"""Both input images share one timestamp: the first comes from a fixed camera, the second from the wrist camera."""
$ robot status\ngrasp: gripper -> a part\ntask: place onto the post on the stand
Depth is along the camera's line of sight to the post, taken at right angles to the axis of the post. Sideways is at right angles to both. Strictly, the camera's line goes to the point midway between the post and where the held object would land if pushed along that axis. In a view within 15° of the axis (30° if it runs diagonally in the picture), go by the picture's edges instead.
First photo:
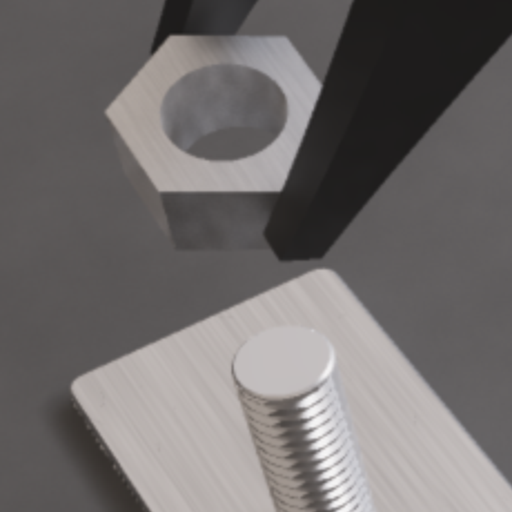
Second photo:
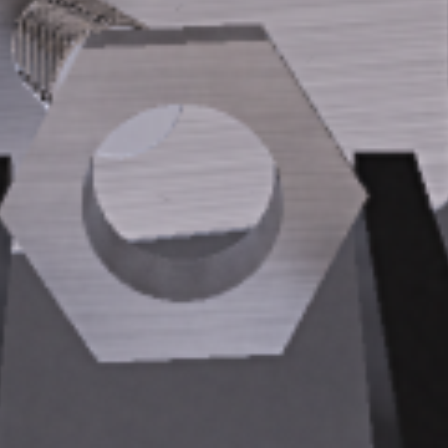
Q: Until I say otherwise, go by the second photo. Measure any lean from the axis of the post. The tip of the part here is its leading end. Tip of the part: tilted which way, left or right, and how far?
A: 13° to the right

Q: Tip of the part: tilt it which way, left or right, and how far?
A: 13° to the left

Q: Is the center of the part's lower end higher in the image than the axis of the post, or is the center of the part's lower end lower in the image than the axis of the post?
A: Lower

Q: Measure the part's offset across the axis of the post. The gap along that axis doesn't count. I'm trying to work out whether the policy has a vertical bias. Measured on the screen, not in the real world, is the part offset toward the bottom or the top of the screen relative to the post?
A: Bottom
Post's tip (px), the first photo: [282, 360]
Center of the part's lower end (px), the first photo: [238, 173]
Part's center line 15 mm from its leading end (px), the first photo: [226, 119]
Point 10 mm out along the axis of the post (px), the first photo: [272, 324]
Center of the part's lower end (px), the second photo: [183, 171]
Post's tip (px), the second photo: [120, 91]
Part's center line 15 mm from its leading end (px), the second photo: [182, 200]
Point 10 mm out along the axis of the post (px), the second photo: [133, 103]
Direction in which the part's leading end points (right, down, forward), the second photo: [-0.02, -0.18, 0.98]
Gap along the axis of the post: 49 mm
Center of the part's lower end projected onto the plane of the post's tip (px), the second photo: [108, 101]
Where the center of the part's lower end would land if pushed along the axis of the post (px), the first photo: [292, 362]

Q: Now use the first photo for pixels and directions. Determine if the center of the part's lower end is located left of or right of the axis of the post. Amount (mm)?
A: Right, 2 mm

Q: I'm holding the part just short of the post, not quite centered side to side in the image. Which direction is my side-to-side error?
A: Rightward.

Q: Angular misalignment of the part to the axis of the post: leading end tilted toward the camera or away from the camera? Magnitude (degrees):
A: Away, 13°
